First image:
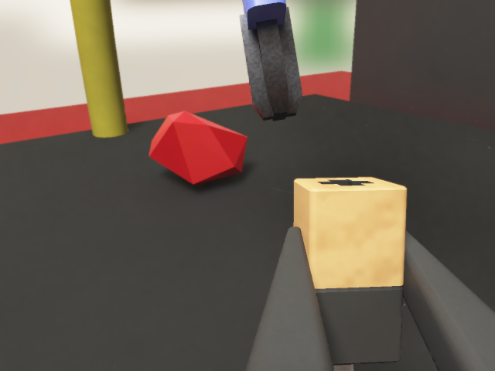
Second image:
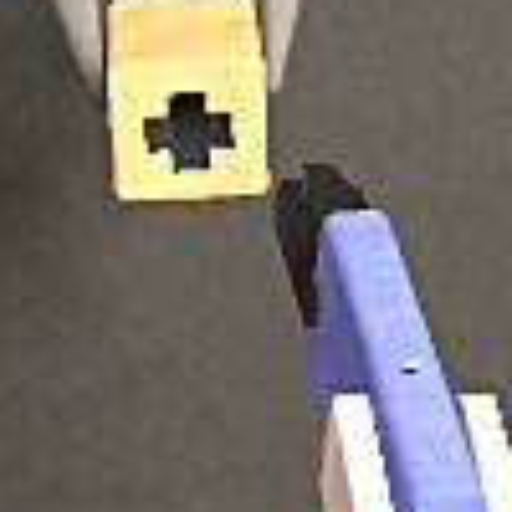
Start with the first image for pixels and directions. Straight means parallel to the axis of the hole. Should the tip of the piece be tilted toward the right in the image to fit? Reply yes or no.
no
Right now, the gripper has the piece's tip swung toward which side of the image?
Right
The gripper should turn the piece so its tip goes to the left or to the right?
So the tip goes to the left.
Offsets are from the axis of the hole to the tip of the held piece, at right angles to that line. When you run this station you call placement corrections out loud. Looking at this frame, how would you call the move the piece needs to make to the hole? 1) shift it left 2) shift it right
2
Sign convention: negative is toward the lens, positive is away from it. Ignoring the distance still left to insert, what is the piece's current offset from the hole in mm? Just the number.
-2
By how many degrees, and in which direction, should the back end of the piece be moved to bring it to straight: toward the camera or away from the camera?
9°, toward the camera
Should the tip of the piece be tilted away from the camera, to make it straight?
Yes
